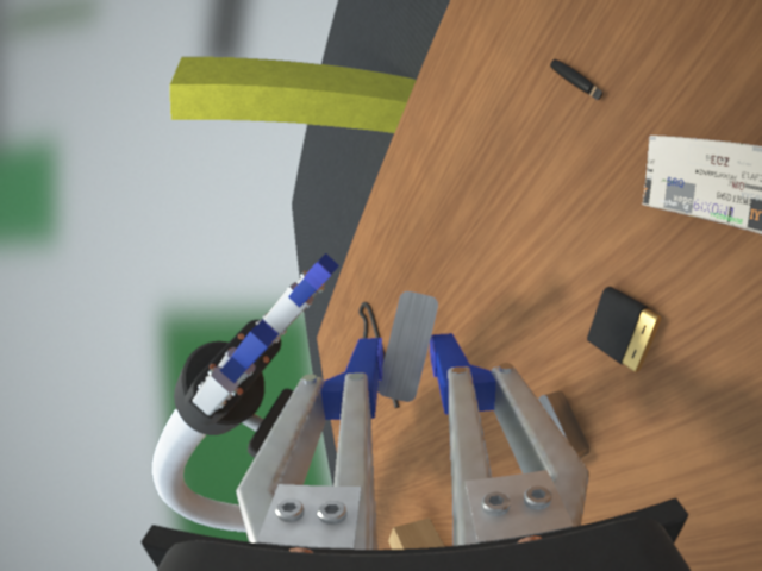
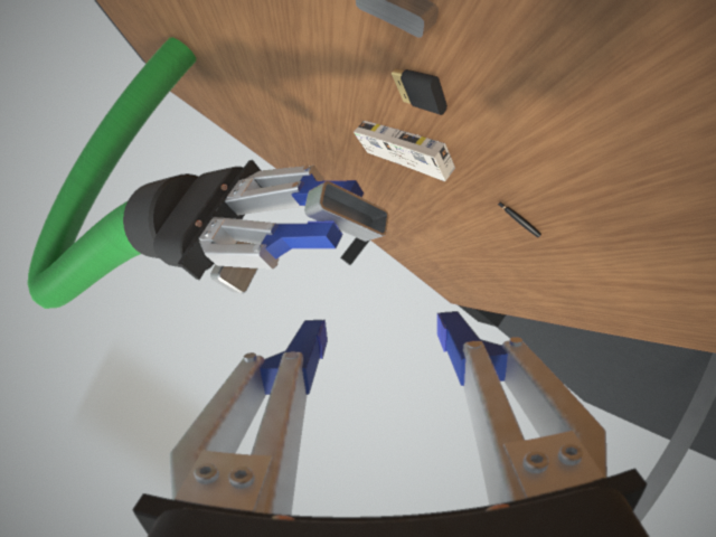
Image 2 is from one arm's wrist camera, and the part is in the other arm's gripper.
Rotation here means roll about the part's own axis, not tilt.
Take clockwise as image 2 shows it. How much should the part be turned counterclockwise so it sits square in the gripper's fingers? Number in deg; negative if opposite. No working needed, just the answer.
-17

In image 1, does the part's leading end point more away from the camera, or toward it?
Away

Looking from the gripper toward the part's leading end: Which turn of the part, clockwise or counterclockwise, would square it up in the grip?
Counterclockwise

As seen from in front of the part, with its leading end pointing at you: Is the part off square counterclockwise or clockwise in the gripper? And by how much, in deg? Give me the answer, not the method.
Counterclockwise, 17 deg

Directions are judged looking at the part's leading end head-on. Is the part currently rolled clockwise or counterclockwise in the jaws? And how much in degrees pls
Counterclockwise, 17 deg
